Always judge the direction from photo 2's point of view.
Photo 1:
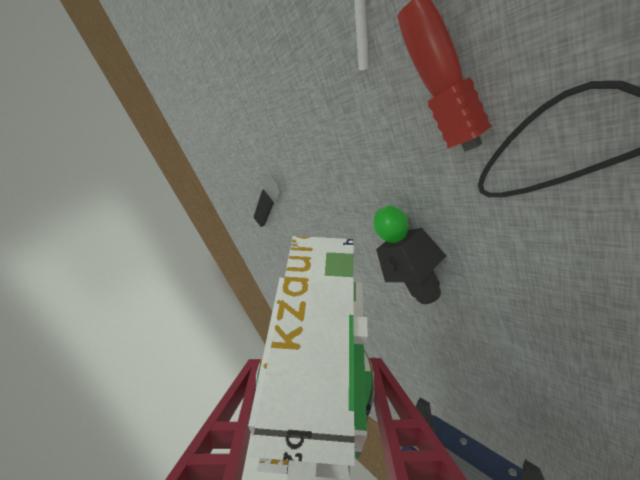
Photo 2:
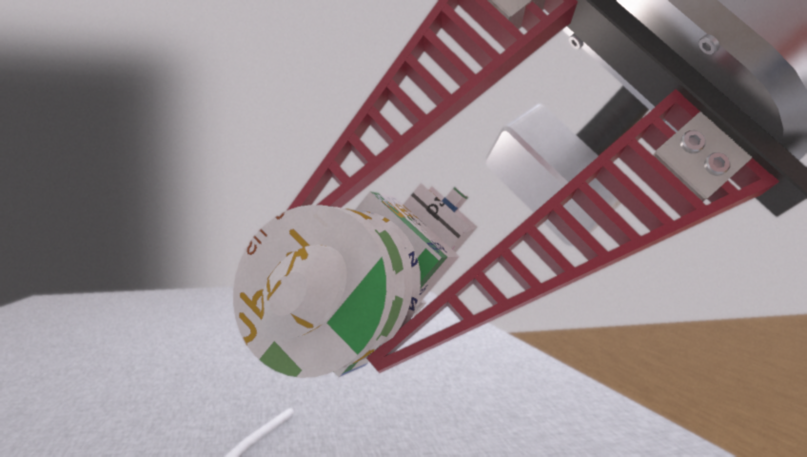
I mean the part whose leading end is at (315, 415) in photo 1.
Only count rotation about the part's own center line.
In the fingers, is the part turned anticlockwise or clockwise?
Anticlockwise
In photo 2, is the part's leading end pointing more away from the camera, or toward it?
Toward
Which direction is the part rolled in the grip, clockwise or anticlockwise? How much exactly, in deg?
5° anticlockwise
